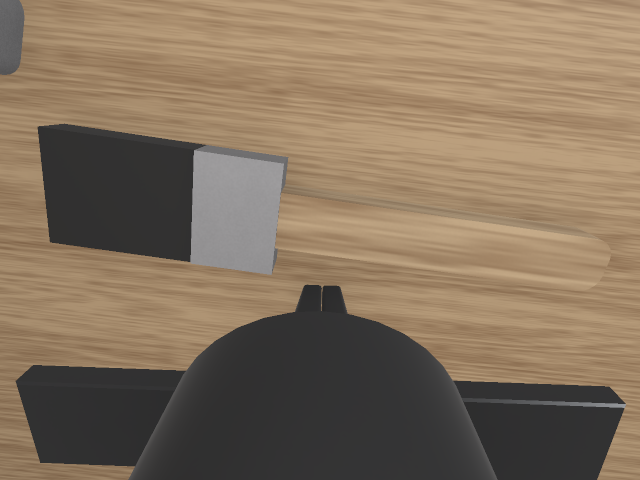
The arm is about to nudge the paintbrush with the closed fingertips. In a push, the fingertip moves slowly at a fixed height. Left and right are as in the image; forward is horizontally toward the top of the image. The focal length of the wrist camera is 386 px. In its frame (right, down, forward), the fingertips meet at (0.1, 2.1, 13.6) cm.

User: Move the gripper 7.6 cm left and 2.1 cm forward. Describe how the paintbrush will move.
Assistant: It slides along with almost no turn.

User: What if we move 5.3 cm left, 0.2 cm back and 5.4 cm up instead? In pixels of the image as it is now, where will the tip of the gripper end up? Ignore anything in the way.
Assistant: (84, 420)

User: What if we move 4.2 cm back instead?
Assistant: (321, 394)
